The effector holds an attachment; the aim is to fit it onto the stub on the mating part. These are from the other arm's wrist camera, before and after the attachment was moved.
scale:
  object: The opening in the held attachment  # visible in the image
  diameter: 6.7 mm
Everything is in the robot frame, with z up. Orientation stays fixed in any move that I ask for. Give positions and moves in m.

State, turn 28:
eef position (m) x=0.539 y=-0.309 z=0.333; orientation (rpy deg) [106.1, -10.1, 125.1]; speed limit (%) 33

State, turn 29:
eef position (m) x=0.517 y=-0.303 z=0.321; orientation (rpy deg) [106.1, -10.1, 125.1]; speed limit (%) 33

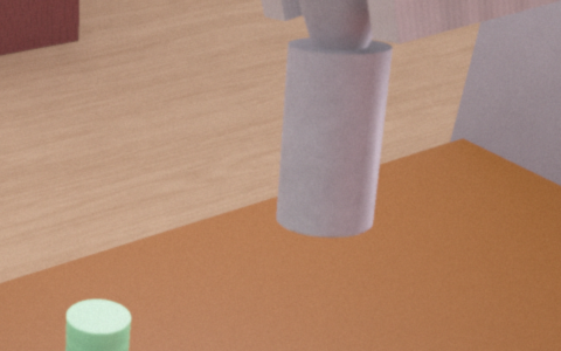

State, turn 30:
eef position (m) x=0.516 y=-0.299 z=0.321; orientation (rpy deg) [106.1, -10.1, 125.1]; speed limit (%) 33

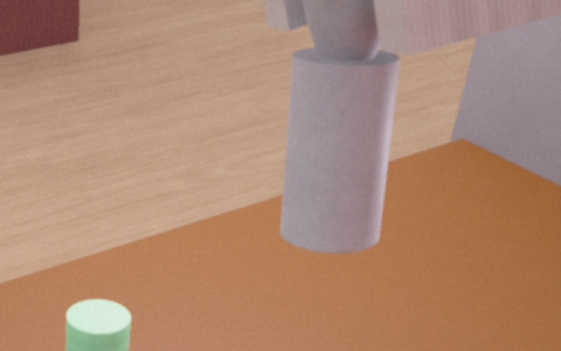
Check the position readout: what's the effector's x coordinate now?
0.516 m
